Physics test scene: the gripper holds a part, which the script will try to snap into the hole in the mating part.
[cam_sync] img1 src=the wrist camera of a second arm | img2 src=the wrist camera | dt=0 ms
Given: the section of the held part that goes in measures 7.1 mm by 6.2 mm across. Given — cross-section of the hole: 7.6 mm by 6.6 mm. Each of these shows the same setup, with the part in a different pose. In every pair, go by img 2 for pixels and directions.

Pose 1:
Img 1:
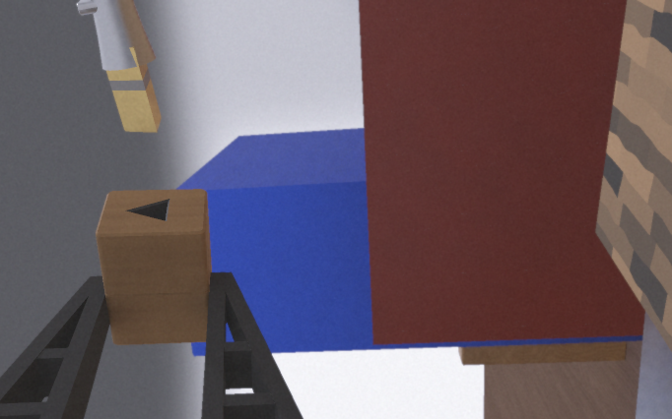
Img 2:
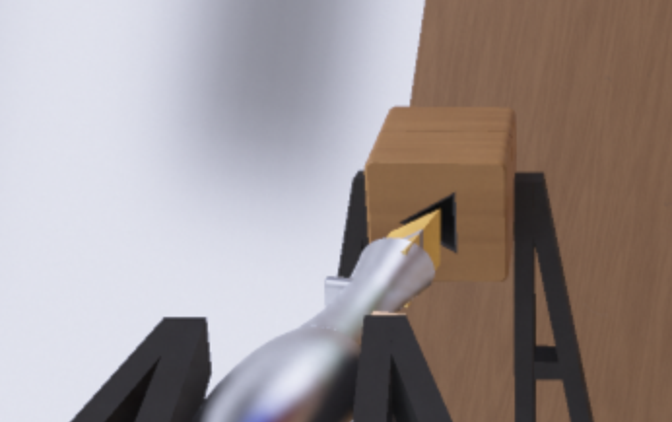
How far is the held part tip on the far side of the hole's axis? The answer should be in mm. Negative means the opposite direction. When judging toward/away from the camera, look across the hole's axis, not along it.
-3.8

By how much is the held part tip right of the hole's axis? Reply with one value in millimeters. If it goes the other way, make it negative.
-1.2
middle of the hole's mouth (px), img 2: (437, 222)
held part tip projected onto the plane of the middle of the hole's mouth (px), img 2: (436, 194)
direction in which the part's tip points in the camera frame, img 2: [0.19, -0.42, 0.89]

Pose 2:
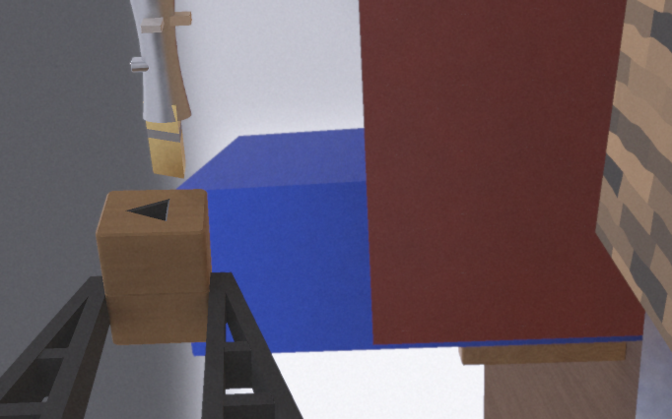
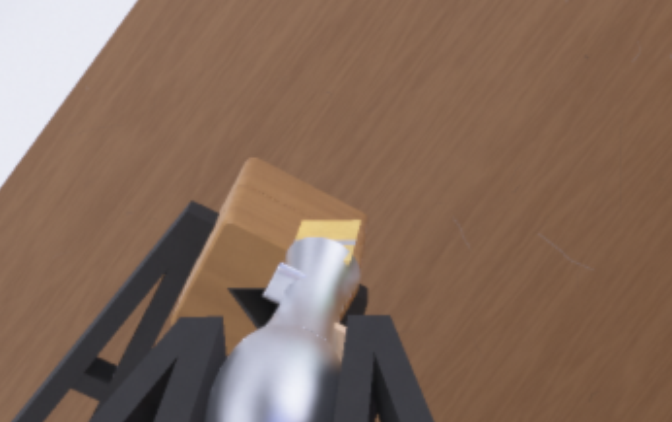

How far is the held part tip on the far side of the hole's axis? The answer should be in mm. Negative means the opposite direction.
-12.1

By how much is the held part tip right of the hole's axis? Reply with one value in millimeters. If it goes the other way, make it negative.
6.1
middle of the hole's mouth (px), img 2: (264, 306)
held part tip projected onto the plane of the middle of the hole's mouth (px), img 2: (333, 231)
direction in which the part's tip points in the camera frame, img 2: [-0.05, -0.42, 0.90]

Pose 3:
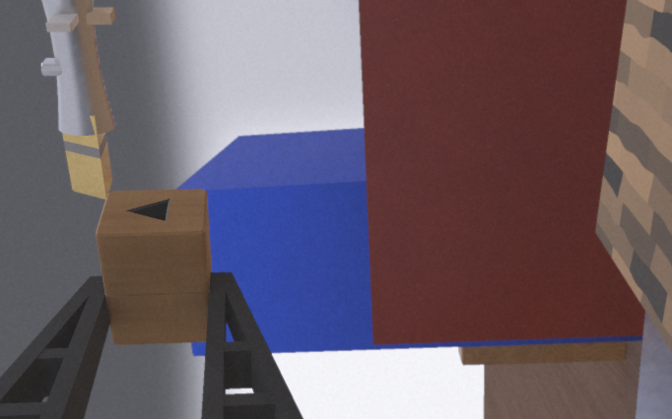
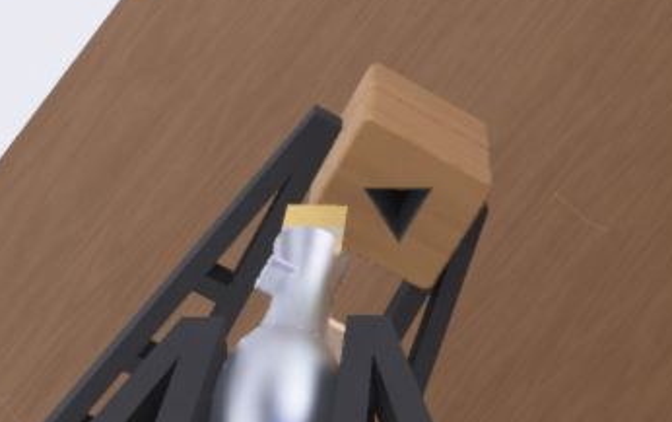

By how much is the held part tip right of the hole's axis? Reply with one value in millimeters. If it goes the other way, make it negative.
-9.5
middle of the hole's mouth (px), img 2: (398, 206)
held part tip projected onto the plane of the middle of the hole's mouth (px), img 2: (322, 201)
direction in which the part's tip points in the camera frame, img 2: [-0.08, -0.47, 0.88]

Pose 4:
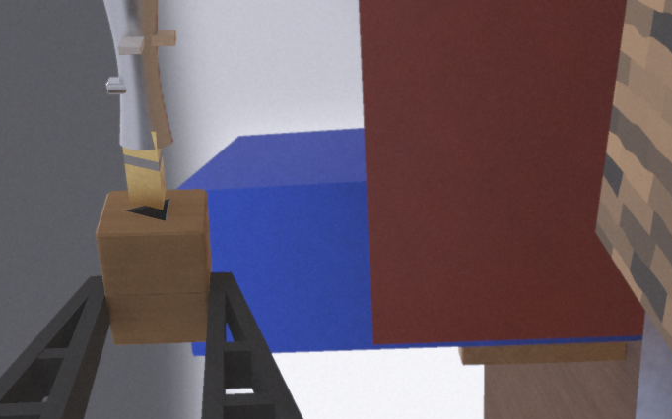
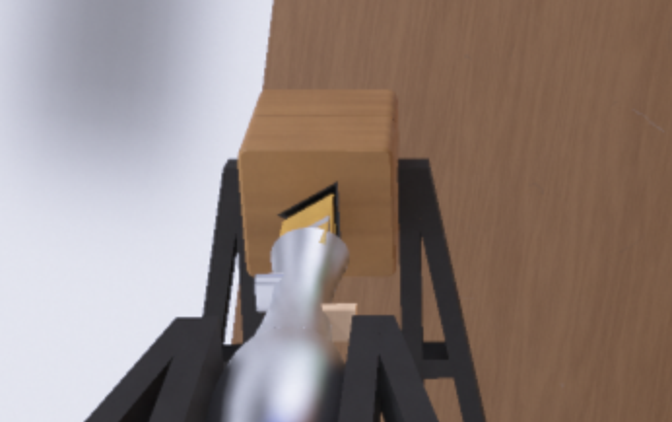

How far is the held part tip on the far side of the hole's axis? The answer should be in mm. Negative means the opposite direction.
0.0

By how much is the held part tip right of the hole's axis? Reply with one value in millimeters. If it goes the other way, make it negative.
0.0
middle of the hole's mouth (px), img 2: (318, 214)
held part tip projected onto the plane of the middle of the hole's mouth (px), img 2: (318, 214)
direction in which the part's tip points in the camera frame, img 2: [-0.08, -0.47, 0.88]

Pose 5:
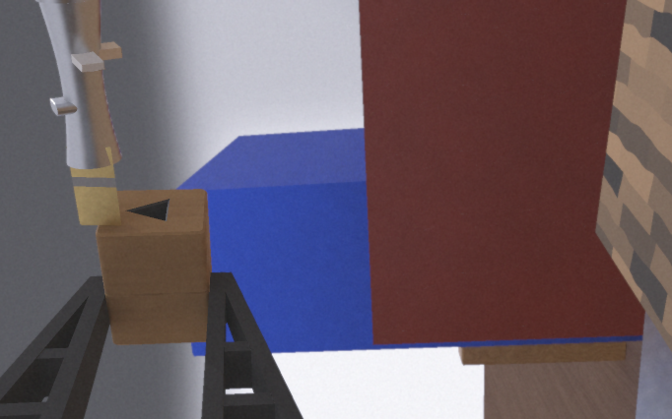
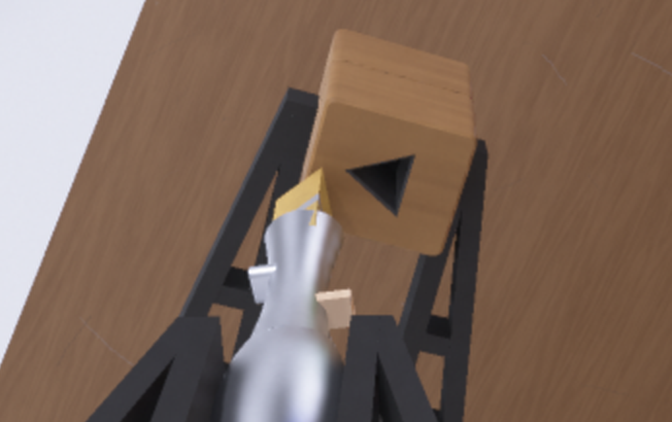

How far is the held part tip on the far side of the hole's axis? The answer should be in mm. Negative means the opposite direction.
2.7

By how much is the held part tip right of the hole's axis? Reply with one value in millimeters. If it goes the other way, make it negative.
-8.8
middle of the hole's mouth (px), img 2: (385, 180)
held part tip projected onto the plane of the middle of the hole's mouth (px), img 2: (310, 193)
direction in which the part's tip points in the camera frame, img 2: [-0.09, -0.54, 0.84]

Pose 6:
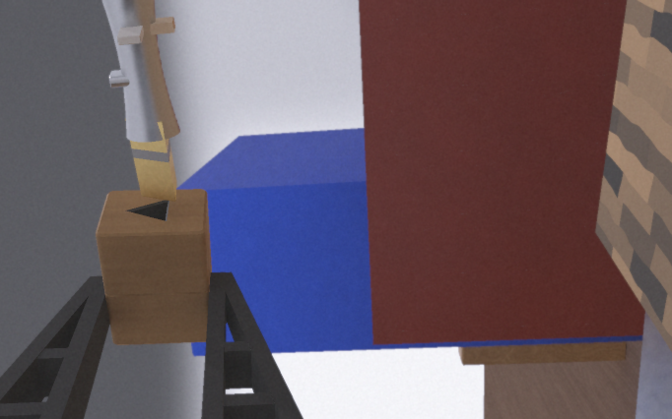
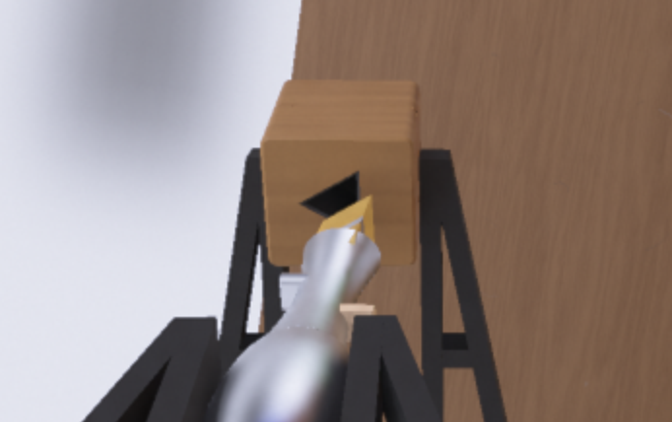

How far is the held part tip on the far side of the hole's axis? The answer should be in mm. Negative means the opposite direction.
0.3

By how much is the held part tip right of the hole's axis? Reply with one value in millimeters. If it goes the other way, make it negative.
2.4
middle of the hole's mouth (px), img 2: (339, 203)
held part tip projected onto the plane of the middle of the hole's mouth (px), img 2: (358, 210)
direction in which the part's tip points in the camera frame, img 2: [0.02, -0.47, 0.88]
